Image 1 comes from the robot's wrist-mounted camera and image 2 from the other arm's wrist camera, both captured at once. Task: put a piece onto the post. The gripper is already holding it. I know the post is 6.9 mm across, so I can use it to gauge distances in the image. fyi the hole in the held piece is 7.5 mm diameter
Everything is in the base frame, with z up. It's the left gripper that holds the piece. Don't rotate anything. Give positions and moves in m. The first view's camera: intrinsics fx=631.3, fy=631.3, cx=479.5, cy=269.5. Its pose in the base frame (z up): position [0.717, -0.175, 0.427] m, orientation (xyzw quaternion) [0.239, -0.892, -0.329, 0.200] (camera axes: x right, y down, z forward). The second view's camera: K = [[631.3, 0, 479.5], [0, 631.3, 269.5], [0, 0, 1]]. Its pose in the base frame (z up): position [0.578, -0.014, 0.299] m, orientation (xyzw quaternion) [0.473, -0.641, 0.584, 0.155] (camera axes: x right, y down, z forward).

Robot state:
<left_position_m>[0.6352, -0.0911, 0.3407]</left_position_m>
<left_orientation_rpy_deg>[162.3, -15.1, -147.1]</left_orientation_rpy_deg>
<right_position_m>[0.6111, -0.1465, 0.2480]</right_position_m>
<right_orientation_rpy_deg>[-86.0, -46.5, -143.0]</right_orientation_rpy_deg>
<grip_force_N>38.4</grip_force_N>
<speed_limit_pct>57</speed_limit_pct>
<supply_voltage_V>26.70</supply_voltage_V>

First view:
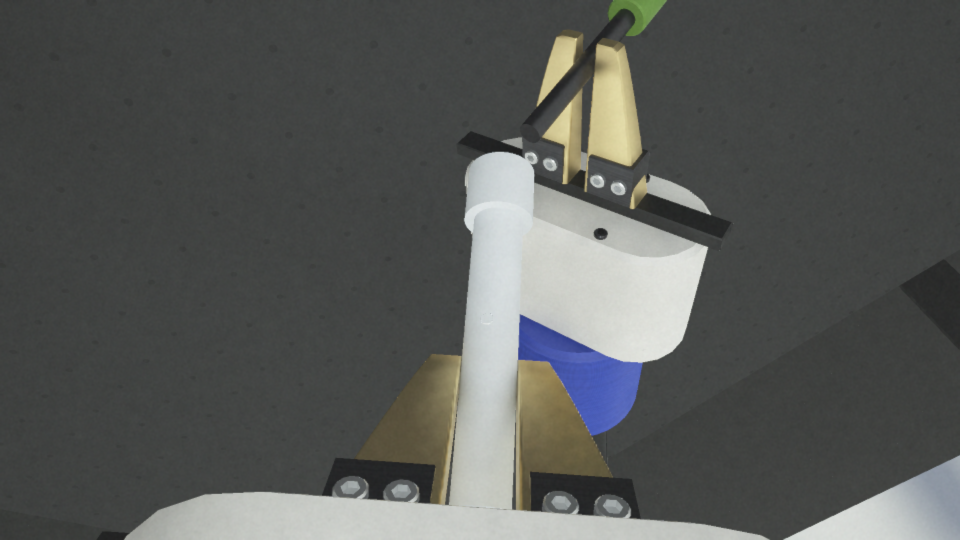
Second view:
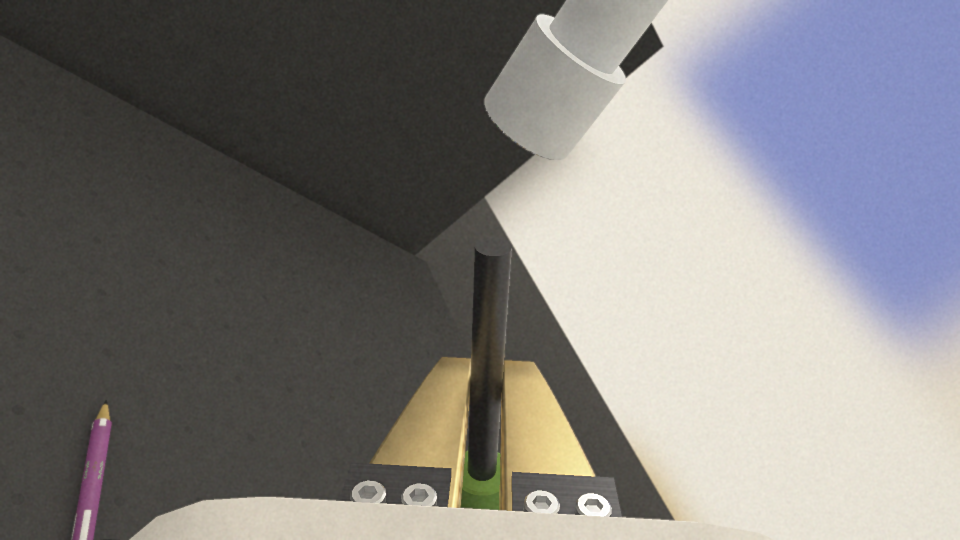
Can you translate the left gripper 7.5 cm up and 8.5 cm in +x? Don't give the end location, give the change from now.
[0.0850, 0.0000, 0.0750]
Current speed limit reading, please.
57%
